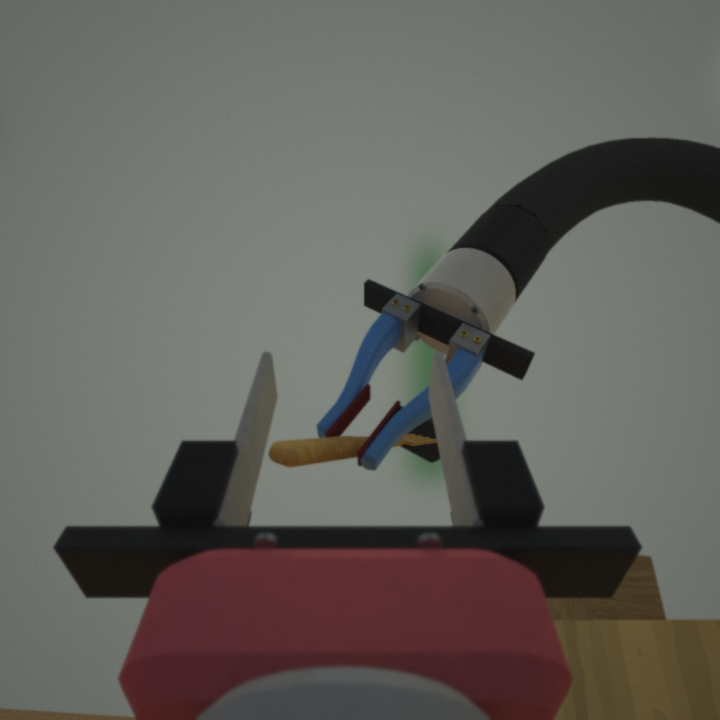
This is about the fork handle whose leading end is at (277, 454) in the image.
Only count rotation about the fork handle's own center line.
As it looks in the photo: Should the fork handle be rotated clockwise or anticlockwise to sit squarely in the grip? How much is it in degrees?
Clockwise, 18°

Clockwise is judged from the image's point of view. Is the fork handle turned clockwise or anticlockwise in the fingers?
Anticlockwise
